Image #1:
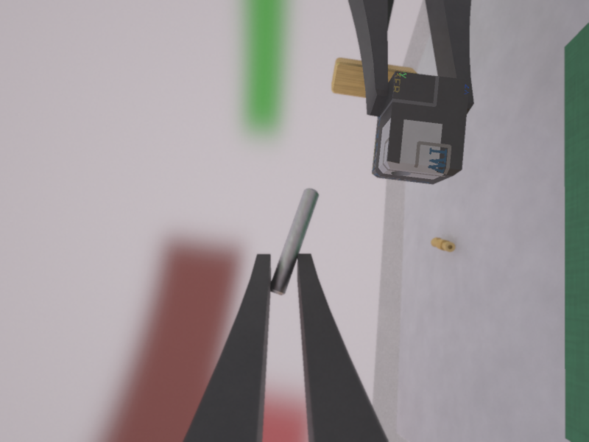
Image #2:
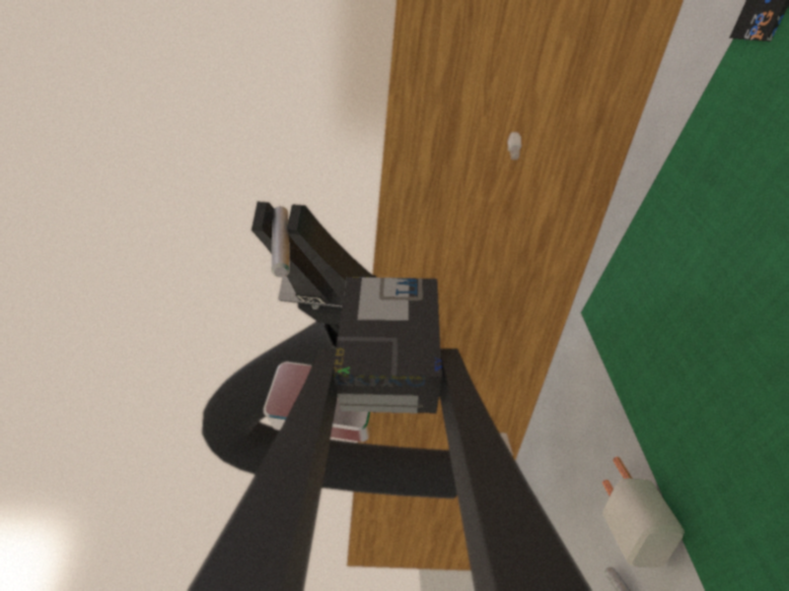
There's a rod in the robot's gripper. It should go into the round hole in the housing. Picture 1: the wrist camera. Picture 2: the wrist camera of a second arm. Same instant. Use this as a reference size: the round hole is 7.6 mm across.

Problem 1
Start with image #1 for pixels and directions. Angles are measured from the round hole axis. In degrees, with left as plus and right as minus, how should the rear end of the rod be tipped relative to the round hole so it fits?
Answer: -11°
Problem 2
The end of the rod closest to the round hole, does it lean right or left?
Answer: It leans right.
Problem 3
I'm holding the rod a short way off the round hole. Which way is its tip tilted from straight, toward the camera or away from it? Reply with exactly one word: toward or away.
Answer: away
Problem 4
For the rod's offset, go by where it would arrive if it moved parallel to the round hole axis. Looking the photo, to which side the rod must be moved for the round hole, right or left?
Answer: Right
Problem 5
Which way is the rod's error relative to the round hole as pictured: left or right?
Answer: Left
